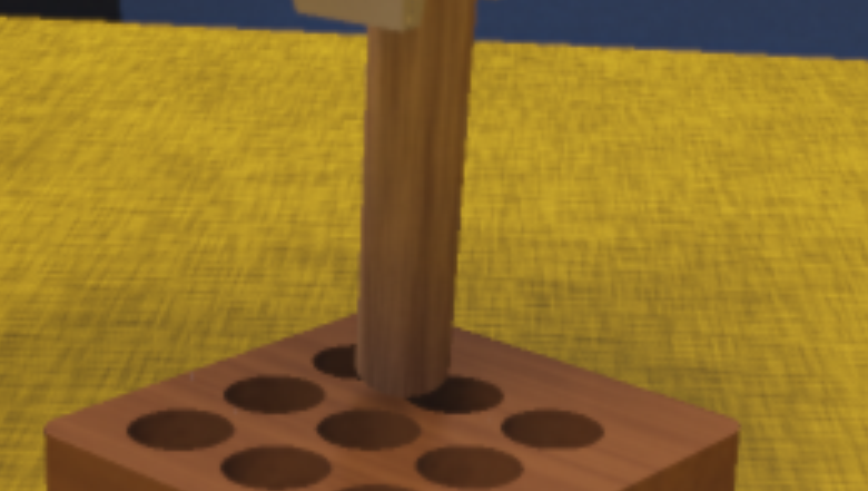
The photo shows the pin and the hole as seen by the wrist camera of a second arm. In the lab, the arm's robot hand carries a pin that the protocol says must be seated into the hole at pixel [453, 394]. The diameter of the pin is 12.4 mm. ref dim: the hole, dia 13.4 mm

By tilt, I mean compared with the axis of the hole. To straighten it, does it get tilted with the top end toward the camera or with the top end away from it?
Top away
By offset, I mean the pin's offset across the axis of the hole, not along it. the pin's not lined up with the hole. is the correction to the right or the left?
to the right
